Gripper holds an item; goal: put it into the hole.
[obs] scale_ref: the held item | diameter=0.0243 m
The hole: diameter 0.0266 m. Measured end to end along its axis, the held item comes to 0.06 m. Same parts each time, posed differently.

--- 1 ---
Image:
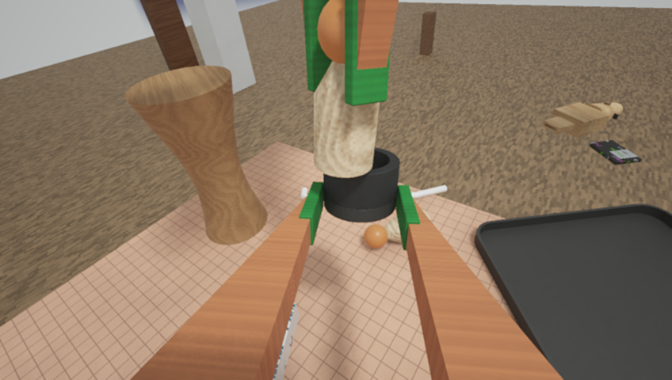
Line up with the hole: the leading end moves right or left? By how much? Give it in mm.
7.9 mm right
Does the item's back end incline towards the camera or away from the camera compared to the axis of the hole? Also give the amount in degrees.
5° towards
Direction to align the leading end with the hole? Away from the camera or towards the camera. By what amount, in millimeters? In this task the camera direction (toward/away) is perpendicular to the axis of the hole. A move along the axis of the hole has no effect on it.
15.6 mm away
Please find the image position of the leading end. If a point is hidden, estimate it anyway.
(343, 163)
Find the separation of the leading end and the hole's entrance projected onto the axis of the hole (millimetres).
3.8

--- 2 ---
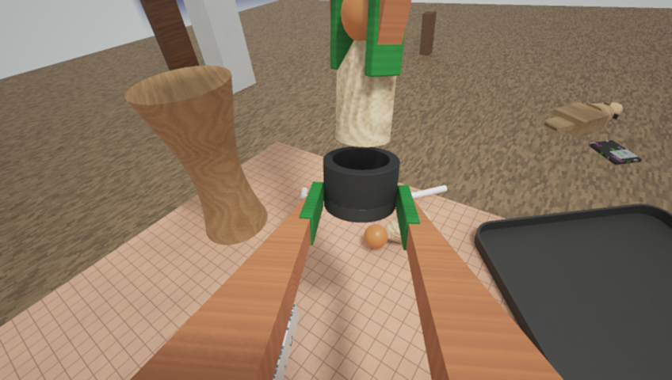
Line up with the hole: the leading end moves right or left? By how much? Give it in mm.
0.4 mm left
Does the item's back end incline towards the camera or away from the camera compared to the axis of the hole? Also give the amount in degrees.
1° away
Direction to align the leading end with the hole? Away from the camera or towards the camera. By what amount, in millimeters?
0.1 mm away
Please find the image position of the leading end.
(362, 138)
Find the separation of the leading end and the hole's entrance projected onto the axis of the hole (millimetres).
9.5

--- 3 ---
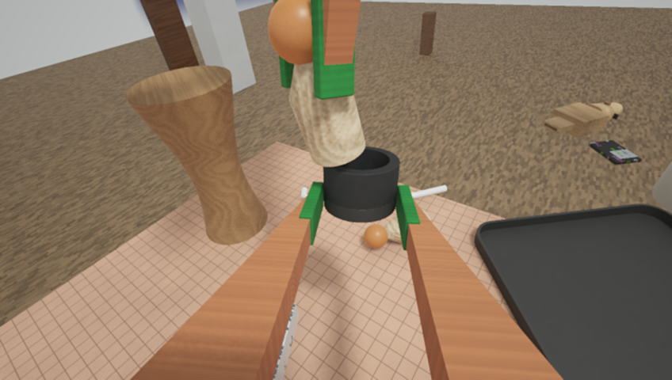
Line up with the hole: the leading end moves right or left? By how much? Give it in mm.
10.2 mm right
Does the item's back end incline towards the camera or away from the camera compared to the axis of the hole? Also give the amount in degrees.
12° towards
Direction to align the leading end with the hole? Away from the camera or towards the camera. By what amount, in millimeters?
7.1 mm away
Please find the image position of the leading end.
(338, 150)
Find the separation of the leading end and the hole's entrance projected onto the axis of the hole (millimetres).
6.4

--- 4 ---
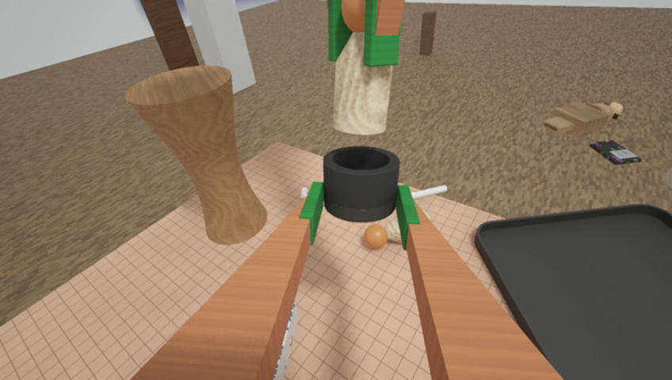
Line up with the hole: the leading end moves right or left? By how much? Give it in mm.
1.4 mm right
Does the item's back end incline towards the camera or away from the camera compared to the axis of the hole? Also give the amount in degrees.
2° away
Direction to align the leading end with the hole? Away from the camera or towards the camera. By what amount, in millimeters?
7.1 mm towards
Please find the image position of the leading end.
(359, 128)
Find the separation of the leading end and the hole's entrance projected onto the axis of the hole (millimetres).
12.2

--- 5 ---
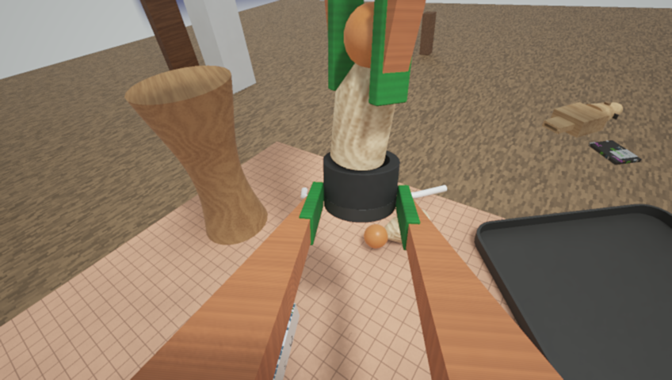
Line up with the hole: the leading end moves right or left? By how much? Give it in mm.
1.8 mm right
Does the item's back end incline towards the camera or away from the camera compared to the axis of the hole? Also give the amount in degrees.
9° towards
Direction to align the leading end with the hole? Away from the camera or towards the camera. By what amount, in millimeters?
3.7 mm away
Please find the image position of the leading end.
(357, 156)
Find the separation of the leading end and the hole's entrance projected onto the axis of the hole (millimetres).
2.4

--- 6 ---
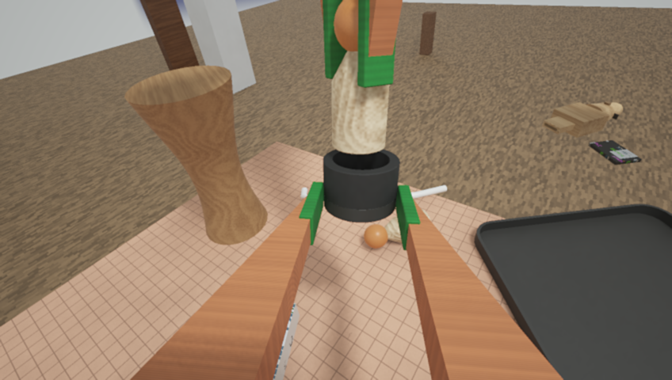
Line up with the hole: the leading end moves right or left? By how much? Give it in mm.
1.4 mm right
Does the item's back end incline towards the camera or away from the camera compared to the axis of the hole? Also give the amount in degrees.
0°
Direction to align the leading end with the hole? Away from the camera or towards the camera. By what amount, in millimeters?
2.0 mm towards
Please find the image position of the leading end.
(358, 145)
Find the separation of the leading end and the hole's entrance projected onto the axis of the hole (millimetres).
5.7

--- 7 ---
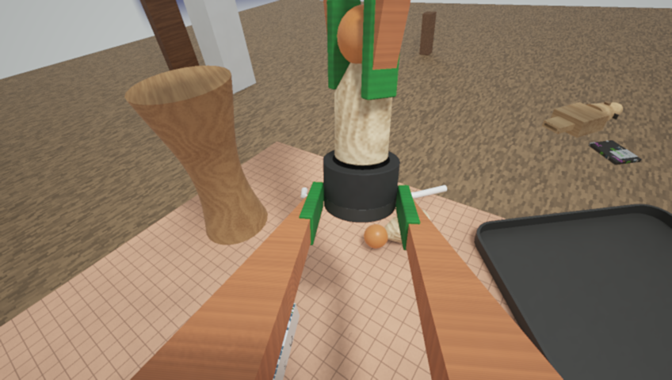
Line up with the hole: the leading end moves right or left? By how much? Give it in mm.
0.0 mm
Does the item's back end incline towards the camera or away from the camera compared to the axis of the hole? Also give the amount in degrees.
0°
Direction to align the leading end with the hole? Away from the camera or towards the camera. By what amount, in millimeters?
0.0 mm
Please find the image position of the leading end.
(361, 155)
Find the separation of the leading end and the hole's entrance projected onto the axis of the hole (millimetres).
1.5

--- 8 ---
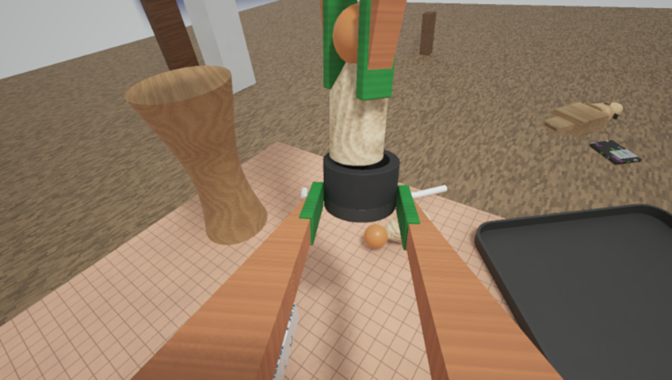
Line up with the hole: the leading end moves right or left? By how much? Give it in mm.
2.3 mm right
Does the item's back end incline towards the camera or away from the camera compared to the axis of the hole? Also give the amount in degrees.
0°
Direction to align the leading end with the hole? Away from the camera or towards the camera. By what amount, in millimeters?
1.2 mm away
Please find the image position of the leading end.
(356, 155)
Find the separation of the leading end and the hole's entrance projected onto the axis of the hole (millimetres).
1.7
